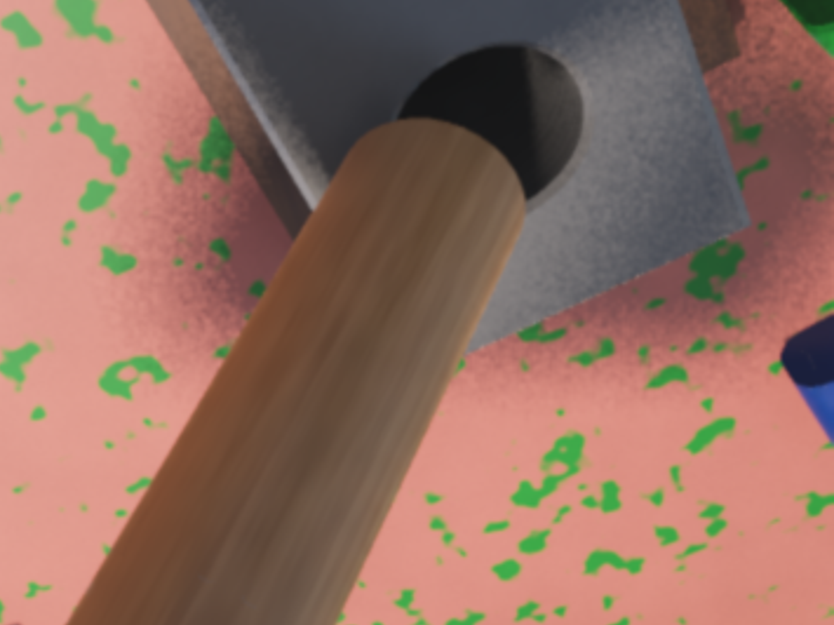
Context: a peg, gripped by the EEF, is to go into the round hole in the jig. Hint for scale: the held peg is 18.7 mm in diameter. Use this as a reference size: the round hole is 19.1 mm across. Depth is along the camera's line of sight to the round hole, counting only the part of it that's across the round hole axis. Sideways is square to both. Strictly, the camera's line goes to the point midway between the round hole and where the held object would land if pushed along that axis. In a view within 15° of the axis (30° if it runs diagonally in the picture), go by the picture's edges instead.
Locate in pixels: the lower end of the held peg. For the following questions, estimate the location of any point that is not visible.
(435, 190)

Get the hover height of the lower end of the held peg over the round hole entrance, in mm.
4 mm

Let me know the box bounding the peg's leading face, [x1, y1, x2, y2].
[361, 123, 512, 251]

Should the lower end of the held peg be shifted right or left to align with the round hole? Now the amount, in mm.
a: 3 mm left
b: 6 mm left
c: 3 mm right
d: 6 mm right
d

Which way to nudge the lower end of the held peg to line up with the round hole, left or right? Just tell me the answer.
right

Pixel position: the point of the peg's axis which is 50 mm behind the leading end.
(235, 563)

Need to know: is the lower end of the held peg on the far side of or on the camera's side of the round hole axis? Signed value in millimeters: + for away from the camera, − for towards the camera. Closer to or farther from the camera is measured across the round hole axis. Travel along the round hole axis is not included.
0

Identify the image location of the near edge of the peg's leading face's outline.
(411, 124)

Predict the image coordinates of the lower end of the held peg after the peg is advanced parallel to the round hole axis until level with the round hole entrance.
(427, 169)

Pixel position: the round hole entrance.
(487, 140)

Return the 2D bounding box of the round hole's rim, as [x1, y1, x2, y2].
[391, 49, 585, 222]

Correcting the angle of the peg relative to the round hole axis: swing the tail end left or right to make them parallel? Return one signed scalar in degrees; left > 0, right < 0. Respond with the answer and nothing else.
-29

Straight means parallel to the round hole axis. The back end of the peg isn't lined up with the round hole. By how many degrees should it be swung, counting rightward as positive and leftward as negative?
+29°

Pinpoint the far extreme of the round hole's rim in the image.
(515, 212)

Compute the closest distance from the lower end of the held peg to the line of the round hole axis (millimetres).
6 mm
